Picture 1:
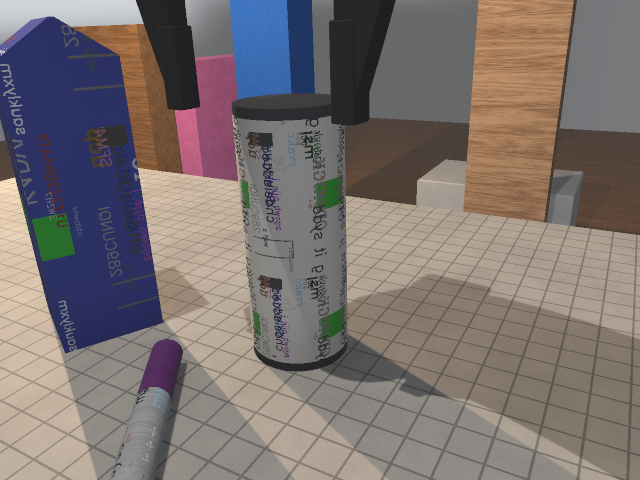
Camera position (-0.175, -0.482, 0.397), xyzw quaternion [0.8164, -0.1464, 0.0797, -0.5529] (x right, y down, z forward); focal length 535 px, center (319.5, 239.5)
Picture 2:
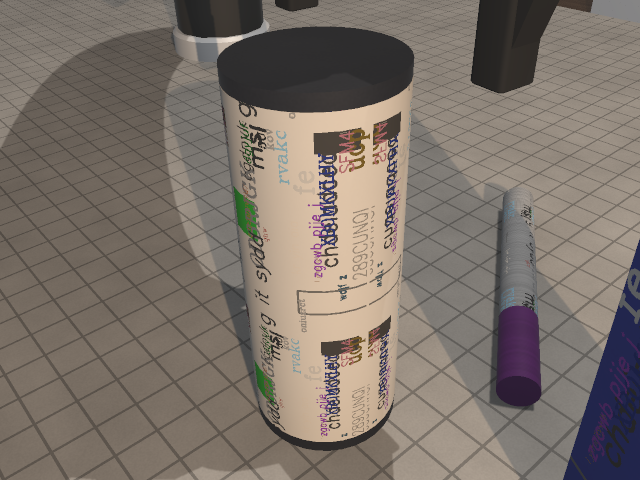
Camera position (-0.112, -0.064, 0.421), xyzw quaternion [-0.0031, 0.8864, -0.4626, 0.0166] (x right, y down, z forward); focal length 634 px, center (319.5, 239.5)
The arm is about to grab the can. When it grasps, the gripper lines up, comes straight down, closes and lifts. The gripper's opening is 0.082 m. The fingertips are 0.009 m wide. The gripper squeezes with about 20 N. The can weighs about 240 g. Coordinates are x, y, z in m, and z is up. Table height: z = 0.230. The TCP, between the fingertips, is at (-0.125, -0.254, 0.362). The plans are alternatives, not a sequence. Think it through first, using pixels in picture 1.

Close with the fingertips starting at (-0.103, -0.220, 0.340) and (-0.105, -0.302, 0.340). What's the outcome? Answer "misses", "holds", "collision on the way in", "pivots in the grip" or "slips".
Open fingertips: (288, 144) and (343, 186)
Their height above the table: 0.110 m
Way in: a finger hits the can at (271, 96).
Answer: collision on the way in

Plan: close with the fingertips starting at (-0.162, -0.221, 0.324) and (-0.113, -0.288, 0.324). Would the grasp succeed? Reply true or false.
Open fingertips: (175, 191) and (311, 219)
Their height above the table: 0.094 m
Way in: clear.
Between the pads: nothing. They close 0.007 m to the side of it.
Answer: false
